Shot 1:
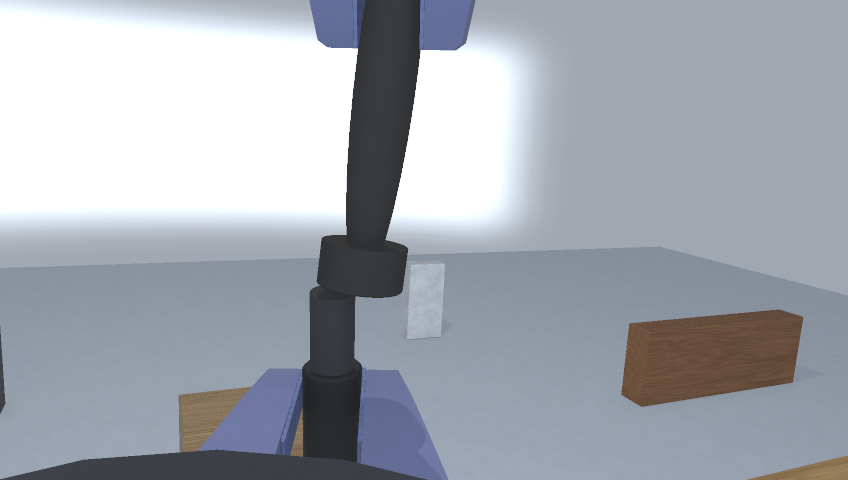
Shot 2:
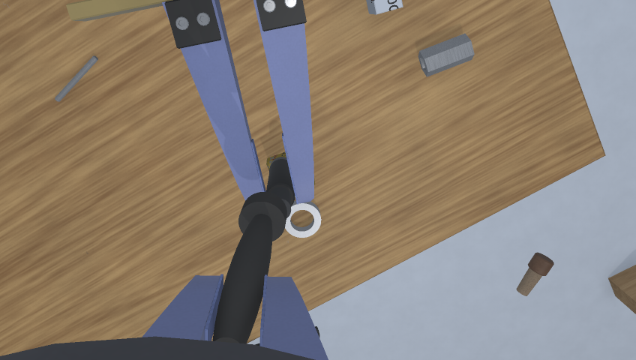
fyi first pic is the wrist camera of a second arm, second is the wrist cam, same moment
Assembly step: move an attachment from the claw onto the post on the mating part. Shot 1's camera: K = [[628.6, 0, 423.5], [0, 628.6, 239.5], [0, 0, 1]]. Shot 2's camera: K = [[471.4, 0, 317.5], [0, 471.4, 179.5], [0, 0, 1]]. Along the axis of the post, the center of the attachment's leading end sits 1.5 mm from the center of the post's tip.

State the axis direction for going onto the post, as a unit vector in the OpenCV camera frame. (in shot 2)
[-0.06, -0.25, 0.97]
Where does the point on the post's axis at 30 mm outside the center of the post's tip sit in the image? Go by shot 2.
(277, 238)
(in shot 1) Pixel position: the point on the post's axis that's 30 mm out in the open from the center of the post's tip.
(332, 144)
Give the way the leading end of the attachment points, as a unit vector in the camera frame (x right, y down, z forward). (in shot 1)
[-0.14, 0.98, 0.14]
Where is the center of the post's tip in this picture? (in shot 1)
(332, 291)
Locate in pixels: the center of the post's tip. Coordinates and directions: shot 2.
(279, 209)
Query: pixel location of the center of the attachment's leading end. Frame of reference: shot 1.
(359, 286)
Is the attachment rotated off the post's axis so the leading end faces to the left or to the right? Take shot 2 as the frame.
Right
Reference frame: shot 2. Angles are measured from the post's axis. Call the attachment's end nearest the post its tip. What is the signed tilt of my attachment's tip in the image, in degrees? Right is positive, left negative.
3°
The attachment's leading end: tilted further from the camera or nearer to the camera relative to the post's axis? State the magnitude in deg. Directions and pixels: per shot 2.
9° nearer
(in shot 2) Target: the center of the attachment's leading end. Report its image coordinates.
(264, 211)
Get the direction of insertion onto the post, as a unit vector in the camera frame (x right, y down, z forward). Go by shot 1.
[-0.04, 0.96, 0.27]
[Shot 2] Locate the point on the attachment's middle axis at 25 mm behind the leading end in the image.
(255, 244)
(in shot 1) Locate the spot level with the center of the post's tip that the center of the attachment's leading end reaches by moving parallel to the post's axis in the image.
(359, 293)
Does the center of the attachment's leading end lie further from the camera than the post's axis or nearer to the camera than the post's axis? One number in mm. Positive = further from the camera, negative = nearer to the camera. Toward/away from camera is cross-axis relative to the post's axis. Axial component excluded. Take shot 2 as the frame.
1.0
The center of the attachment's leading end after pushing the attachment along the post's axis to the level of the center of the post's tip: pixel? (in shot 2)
(265, 210)
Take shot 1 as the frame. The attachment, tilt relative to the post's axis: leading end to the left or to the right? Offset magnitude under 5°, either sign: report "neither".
Left
